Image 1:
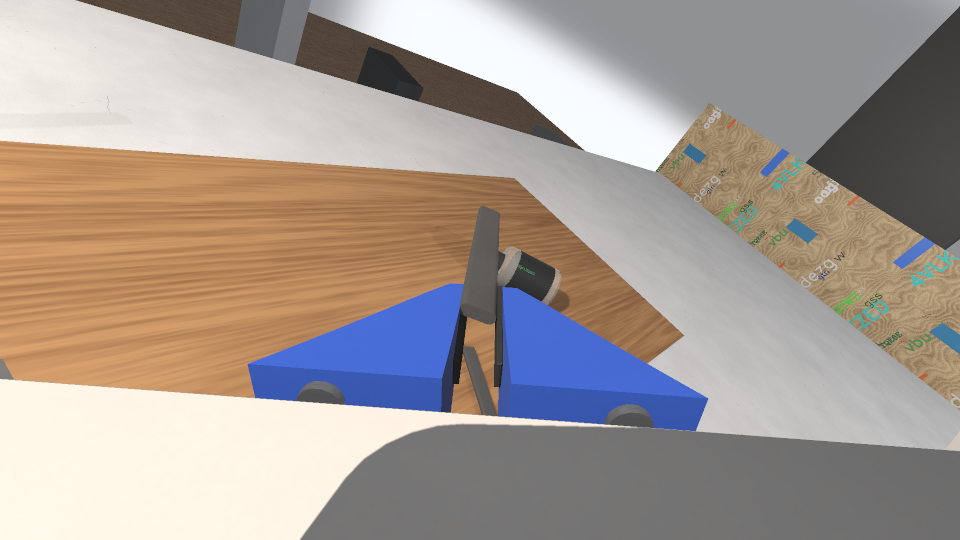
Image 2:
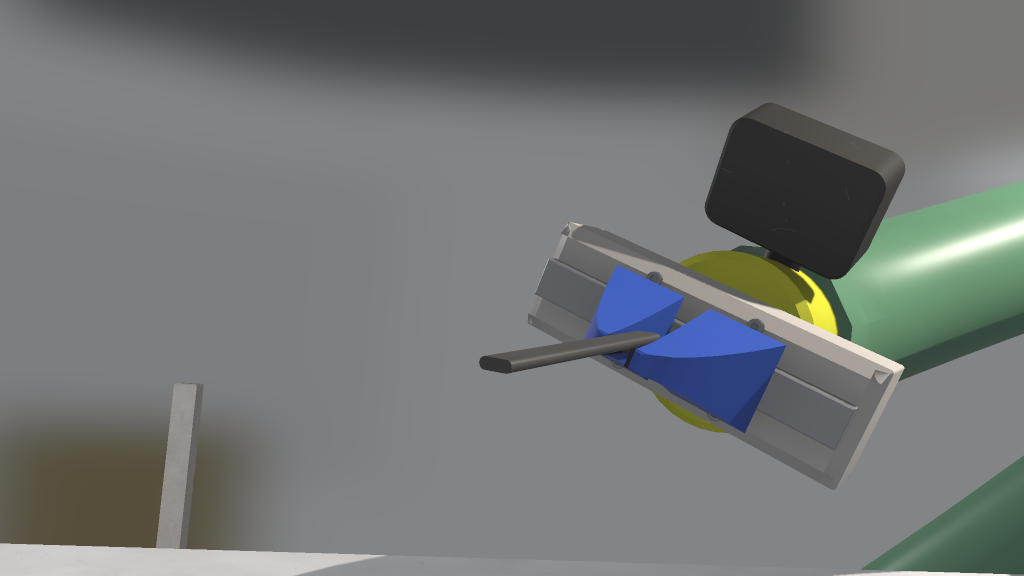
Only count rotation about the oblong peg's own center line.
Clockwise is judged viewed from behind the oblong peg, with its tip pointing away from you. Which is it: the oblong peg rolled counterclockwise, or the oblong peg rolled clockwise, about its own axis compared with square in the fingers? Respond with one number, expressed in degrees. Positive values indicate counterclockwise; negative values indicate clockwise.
-18.3
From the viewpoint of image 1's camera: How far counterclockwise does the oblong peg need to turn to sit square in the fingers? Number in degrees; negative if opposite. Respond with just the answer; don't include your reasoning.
18.3
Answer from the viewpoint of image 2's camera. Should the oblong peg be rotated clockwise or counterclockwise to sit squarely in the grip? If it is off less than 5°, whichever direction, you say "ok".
Clockwise
